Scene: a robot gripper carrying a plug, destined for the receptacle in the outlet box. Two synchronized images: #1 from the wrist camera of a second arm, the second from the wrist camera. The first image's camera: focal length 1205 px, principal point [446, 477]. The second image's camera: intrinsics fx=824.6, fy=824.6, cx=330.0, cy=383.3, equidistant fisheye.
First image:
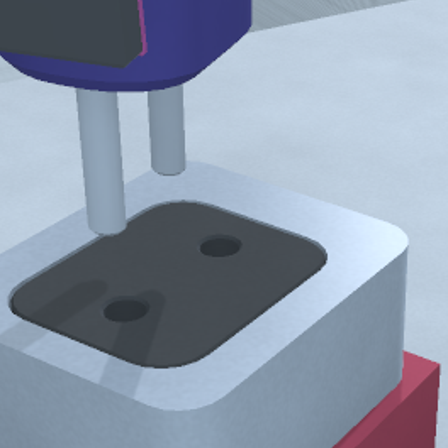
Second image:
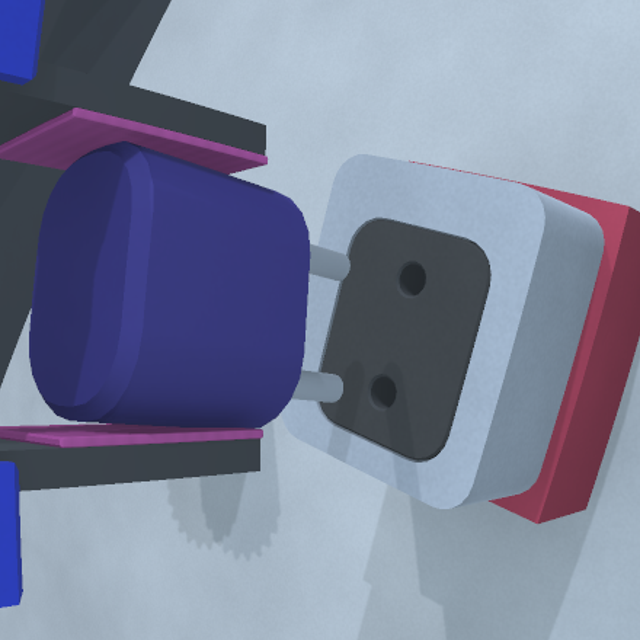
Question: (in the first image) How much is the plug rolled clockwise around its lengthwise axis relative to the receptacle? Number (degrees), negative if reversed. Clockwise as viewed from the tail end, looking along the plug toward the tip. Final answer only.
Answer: -17

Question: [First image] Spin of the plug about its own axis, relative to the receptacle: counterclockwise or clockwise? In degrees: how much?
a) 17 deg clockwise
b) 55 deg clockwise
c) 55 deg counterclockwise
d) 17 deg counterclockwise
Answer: d

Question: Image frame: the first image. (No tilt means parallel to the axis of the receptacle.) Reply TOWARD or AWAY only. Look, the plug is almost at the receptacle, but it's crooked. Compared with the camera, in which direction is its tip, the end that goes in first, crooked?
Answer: TOWARD

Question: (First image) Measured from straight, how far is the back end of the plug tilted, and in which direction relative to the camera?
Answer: 3°, away from the camera

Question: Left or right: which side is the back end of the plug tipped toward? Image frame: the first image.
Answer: Right

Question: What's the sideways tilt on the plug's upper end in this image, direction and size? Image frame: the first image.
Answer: Right, 3°

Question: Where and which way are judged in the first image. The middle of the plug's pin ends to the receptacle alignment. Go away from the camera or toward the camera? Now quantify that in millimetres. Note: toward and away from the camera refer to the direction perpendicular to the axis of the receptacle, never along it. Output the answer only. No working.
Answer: toward, 2.6 mm

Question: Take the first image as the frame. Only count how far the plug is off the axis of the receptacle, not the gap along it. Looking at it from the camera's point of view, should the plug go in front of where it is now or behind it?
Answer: front
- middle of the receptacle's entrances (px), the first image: [174, 275]
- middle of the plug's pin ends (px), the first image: [139, 198]
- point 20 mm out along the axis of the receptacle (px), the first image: [159, 128]
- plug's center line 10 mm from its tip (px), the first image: [134, 120]
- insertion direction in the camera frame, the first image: [-0.06, 0.76, 0.65]
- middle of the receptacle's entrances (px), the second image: [396, 336]
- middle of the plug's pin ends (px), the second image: [338, 327]
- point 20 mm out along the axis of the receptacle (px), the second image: [312, 329]
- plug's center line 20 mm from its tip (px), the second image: [245, 309]
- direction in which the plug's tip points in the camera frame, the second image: [0.65, 0.08, 0.76]
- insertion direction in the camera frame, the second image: [0.66, 0.01, 0.75]
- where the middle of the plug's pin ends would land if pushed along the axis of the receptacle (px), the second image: [376, 331]
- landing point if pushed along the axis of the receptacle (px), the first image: [147, 267]

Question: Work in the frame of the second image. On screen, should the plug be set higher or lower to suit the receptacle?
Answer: lower

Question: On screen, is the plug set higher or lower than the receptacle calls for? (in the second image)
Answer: higher
